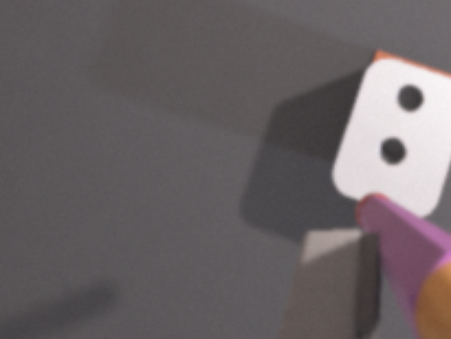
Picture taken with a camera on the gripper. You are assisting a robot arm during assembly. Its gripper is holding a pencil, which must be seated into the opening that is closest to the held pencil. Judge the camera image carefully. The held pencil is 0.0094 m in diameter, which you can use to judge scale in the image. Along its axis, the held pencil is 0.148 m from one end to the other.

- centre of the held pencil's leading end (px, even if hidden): [374, 211]
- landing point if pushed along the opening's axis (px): [384, 165]
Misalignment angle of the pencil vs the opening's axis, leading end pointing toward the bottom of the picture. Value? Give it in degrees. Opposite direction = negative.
8
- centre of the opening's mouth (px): [392, 151]
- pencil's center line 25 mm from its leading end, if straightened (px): [368, 234]
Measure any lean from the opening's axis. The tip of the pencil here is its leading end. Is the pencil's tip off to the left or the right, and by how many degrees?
The left, 6°
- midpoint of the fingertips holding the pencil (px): [413, 254]
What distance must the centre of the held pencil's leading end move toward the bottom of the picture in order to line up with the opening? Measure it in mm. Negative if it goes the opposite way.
-4.8
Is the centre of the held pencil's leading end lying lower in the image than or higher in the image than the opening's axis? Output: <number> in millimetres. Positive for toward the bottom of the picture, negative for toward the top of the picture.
4.8
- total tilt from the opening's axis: 10°
